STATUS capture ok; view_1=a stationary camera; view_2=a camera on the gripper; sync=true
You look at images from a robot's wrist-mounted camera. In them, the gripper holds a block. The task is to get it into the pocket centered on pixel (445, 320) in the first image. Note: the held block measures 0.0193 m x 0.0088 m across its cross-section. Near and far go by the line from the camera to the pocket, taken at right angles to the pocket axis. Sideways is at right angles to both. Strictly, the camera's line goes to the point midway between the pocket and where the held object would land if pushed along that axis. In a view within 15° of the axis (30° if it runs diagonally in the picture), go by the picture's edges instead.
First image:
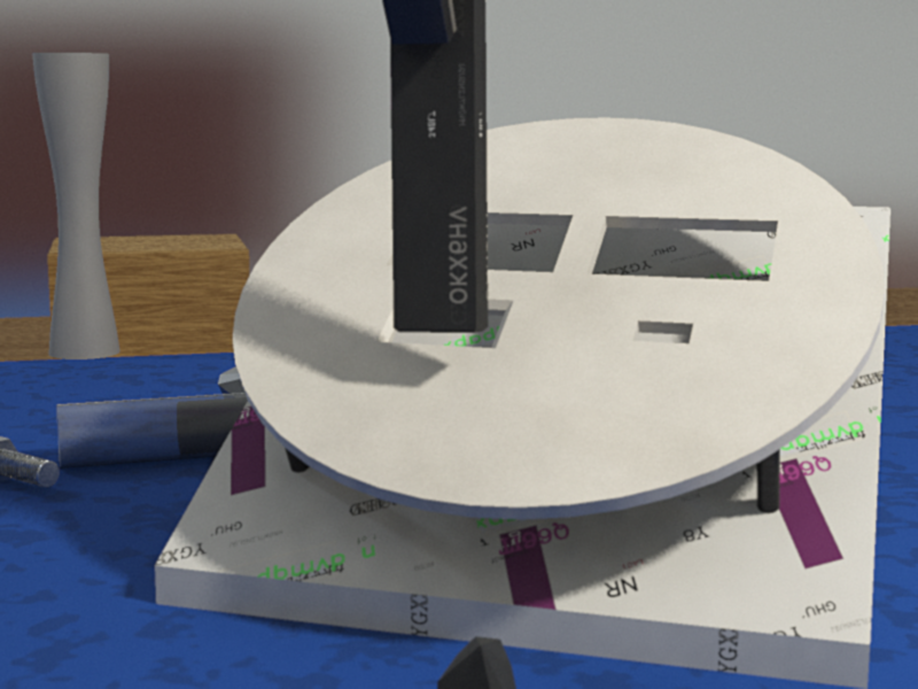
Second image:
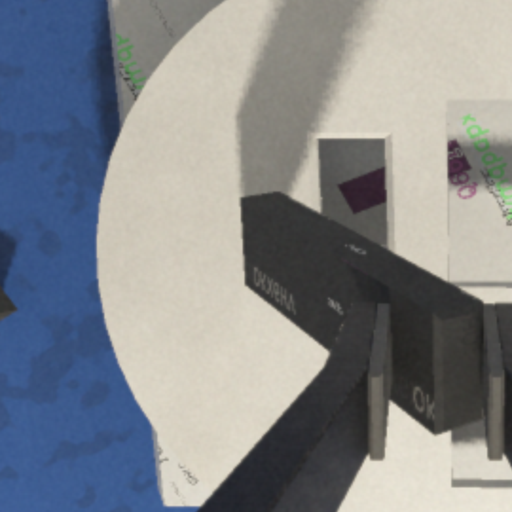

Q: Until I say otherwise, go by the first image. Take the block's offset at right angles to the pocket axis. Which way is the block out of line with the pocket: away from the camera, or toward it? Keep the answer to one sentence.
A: It is out of line toward the camera.

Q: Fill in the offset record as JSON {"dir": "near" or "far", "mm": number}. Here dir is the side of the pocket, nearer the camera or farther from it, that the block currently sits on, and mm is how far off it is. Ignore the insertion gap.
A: {"dir": "near", "mm": 19.0}

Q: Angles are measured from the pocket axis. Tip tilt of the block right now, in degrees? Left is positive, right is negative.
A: +10°

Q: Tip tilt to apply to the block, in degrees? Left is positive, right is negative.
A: -10°

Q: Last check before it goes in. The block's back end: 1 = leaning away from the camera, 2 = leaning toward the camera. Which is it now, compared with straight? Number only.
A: 1

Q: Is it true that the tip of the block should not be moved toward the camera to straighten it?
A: Yes

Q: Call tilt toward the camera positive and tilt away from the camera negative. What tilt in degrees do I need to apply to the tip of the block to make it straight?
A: -34°
